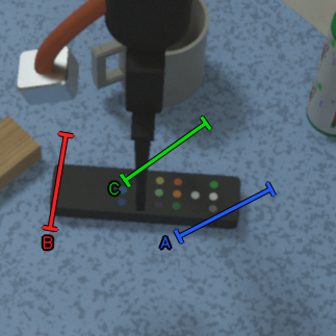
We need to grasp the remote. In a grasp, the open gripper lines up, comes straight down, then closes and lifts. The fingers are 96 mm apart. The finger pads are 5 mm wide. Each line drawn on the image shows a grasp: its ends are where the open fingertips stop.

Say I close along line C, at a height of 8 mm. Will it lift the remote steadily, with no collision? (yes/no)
no
